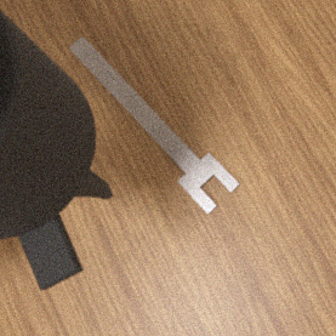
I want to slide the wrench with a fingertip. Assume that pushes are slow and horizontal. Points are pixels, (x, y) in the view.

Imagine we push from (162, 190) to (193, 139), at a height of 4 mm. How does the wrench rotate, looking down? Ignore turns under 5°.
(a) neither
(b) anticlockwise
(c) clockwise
b
